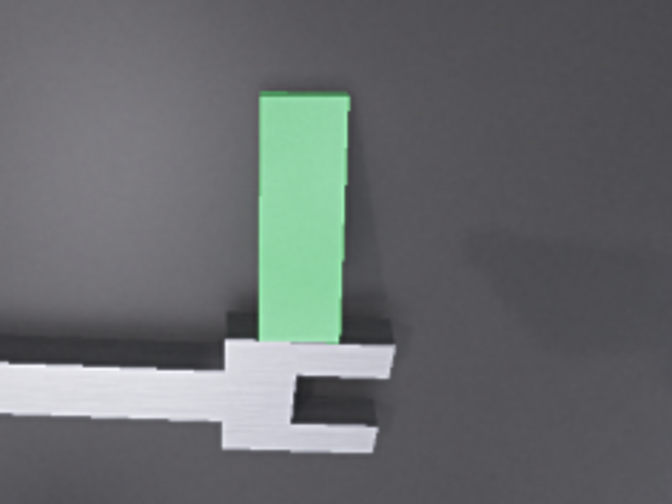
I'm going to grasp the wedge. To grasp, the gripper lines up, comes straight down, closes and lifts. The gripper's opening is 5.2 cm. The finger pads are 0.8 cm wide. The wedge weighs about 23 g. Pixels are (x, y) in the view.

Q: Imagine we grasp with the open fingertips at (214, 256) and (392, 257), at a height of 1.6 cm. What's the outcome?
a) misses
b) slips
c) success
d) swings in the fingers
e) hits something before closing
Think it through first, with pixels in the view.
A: Way in: clear.
The fingers overlap it by 0.6 cm from their tips.
Width at the pads: 2.3 cm
Once gripped, the pads press on it head-on.
Weight: about 23 g
Center of mass: (299, 239), 0.2 cm horizontally from the middle of where it's gripped
The pads can hold that.
Answer: c
